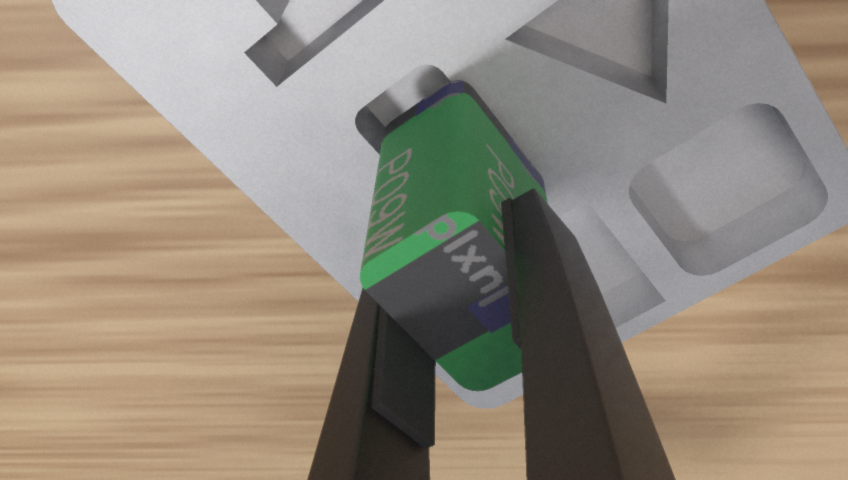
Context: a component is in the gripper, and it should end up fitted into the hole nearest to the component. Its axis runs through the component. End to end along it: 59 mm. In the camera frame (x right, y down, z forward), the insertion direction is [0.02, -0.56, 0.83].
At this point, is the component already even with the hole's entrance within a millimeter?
No
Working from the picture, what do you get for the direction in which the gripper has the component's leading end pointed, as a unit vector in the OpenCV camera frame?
[0.03, -0.56, 0.83]
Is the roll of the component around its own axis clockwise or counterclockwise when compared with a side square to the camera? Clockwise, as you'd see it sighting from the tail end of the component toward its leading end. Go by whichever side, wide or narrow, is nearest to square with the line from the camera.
Counterclockwise
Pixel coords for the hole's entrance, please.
(437, 146)
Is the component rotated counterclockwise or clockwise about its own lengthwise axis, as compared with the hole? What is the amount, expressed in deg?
1° clockwise
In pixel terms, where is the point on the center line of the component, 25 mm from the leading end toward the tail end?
(466, 213)
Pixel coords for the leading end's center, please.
(464, 161)
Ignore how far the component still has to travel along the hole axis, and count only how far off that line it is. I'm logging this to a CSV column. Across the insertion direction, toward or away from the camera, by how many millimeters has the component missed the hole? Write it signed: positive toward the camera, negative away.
-3
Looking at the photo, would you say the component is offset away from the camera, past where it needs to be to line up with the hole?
Yes
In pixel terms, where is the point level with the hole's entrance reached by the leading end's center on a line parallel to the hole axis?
(464, 156)
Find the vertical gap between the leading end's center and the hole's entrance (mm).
3
